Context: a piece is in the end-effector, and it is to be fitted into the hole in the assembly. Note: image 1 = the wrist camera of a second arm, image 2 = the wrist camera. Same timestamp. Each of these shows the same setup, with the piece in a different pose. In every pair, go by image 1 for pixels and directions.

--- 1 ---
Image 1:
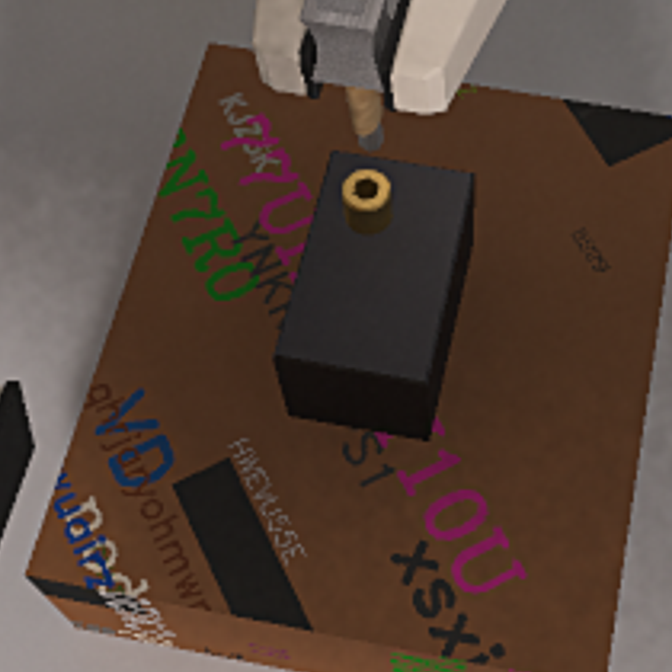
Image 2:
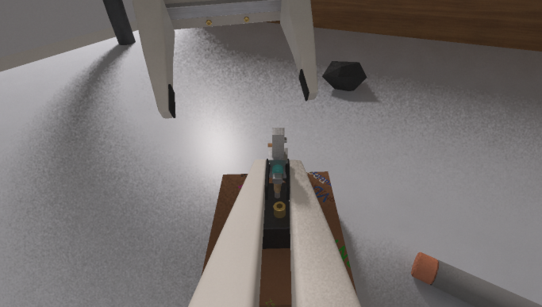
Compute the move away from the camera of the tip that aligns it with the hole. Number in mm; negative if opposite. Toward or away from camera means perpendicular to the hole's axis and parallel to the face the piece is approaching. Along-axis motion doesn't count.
-1.1
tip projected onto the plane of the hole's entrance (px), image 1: x=375, y=182

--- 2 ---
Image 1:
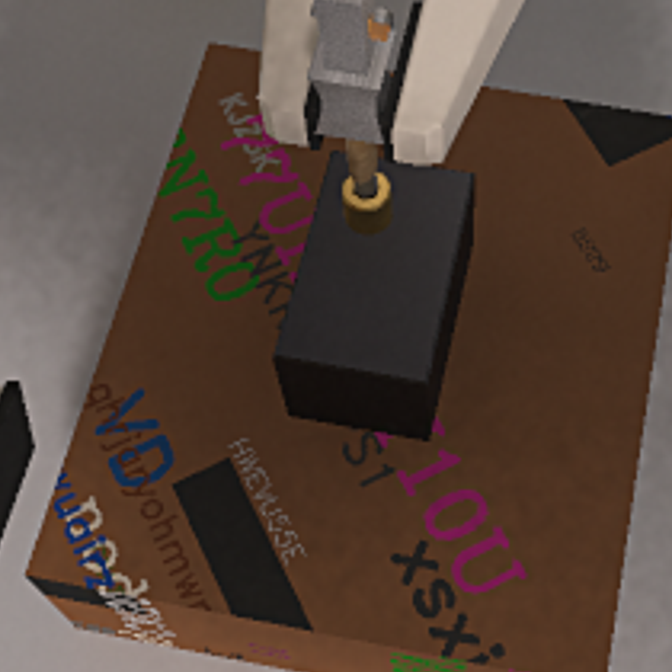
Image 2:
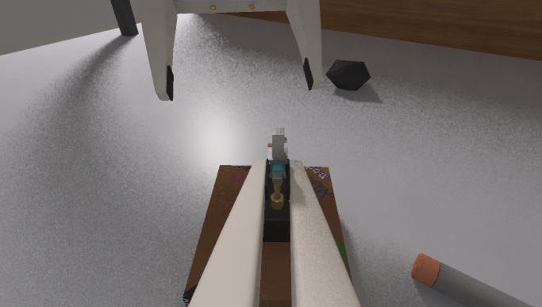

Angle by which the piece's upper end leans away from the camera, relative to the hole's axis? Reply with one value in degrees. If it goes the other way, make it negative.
0

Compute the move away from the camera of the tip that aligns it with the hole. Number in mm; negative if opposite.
0.0
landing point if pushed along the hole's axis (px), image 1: x=366, y=188
